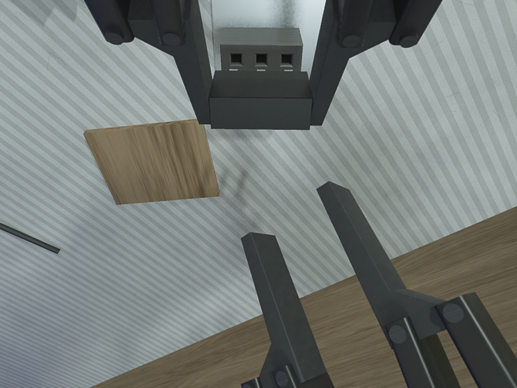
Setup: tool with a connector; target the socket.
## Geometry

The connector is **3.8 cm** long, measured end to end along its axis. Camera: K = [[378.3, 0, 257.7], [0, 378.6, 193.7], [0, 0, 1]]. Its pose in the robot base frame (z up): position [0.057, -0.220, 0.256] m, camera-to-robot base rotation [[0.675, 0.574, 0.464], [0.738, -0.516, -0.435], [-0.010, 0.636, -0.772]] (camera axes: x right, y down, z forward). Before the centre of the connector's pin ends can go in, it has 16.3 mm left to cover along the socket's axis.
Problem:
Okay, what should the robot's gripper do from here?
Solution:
It's lined up and straight, so guide it straight in.

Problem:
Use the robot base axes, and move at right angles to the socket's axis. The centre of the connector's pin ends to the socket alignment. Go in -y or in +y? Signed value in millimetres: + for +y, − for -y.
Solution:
+0.1

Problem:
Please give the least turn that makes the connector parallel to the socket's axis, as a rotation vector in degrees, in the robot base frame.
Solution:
[0, 0, 0]

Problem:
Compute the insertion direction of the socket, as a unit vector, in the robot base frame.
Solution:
[0.00, 0.00, -1.00]

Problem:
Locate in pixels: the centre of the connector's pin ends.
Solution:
[261, 73]

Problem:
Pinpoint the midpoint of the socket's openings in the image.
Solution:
[261, 60]

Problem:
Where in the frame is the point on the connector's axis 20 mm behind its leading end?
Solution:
[260, 92]

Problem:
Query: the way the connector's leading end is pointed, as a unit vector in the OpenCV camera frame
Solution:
[0.01, -0.63, 0.77]

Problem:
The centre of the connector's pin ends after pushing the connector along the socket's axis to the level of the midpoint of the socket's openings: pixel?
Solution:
[261, 60]

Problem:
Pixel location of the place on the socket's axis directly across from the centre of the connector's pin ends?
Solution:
[261, 73]
